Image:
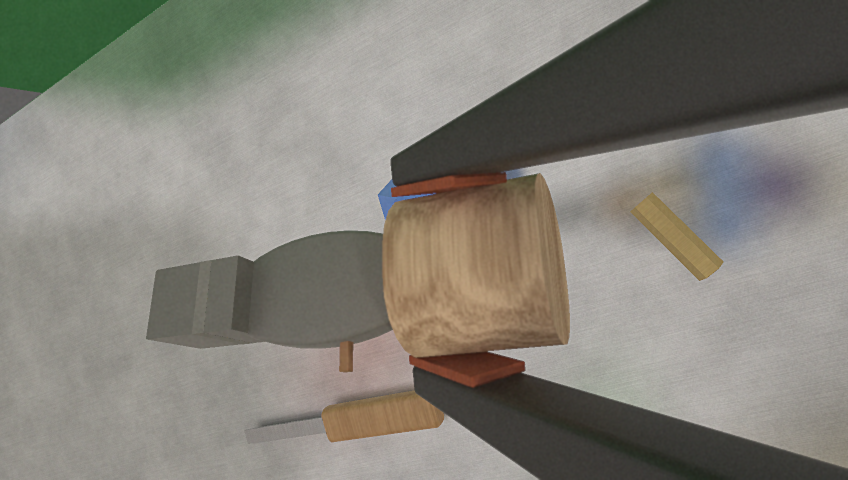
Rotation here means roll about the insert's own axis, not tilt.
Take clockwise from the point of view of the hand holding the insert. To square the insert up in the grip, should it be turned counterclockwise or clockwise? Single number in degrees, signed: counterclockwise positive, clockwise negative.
+22
